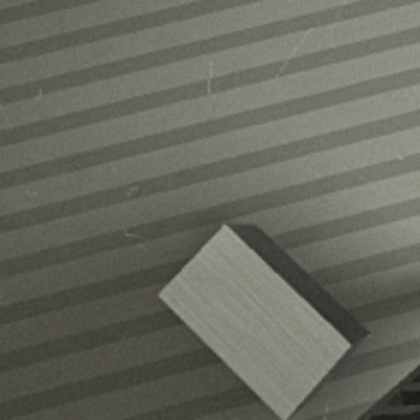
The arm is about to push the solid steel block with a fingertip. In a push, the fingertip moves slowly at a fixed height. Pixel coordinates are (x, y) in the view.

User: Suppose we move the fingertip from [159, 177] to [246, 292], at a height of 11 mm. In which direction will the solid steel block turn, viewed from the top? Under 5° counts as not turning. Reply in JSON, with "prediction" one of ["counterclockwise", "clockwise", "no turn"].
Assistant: {"prediction": "no turn"}
